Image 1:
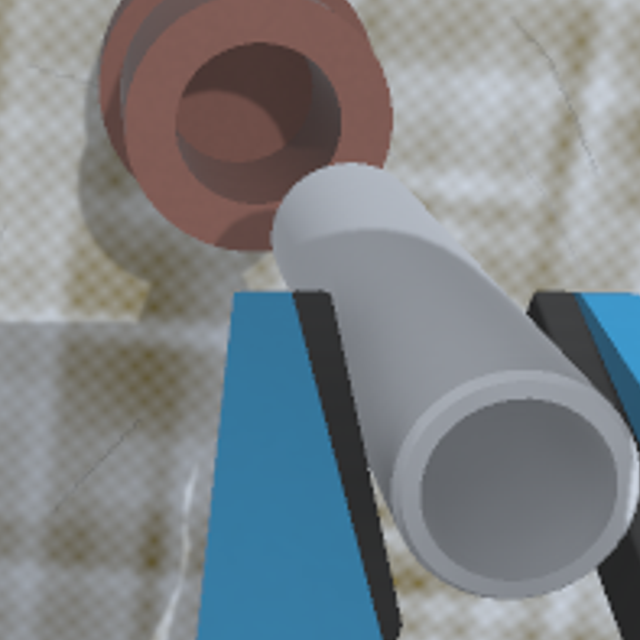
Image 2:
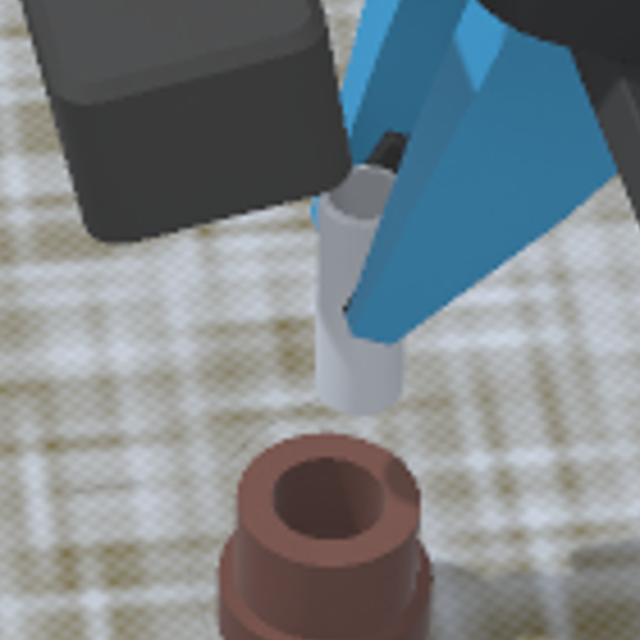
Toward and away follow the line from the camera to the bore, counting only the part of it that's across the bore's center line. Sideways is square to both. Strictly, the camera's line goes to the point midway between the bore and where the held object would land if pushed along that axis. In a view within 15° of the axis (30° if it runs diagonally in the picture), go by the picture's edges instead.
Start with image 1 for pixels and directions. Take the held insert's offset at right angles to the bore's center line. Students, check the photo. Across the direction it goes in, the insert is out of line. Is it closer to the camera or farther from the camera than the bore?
Farther

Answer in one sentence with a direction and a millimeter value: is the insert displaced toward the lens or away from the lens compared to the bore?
It is displaced 6 mm away from the lens.

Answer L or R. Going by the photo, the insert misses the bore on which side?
R

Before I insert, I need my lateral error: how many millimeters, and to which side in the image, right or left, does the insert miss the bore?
1 mm, right
